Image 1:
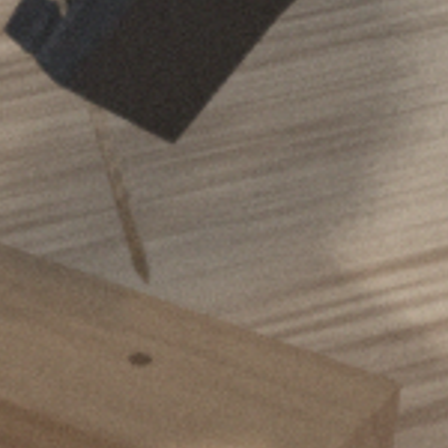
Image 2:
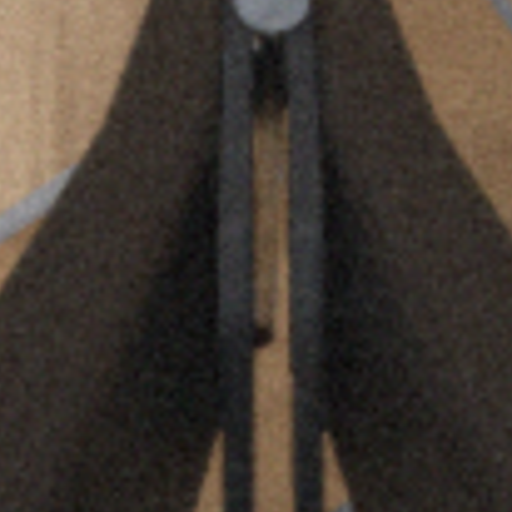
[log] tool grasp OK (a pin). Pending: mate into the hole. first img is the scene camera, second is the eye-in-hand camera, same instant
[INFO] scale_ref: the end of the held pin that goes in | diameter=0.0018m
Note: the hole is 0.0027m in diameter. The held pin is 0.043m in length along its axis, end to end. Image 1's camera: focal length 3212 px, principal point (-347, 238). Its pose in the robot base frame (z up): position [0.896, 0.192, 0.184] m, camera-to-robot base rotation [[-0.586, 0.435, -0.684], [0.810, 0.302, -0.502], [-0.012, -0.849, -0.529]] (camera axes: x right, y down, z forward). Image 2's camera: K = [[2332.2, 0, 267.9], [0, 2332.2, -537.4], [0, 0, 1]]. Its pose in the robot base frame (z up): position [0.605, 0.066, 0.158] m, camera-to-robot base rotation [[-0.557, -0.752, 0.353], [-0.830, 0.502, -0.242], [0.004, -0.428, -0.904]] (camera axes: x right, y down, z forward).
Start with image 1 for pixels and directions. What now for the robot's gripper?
Tilt the pin's upper end 15.7 degrees right and 8.9 degrees farther from the camera, pivoting on its tip. Move the pin 0.6 mm closer to the camera. Then push it straight in.
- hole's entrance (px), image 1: (139, 359)
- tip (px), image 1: (147, 285)
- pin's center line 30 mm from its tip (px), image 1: (87, 77)
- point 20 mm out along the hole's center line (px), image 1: (152, 210)
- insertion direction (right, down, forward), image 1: [0.01, 0.85, 0.53]
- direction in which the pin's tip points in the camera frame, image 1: [0.30, 0.75, 0.59]
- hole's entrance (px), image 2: (258, 330)
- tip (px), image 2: (263, 324)
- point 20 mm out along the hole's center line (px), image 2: (258, 302)
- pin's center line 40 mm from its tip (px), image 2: (271, 27)
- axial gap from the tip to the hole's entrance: 9.8 mm
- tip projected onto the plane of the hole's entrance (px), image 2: (263, 336)
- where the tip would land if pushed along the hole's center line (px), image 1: (141, 356)
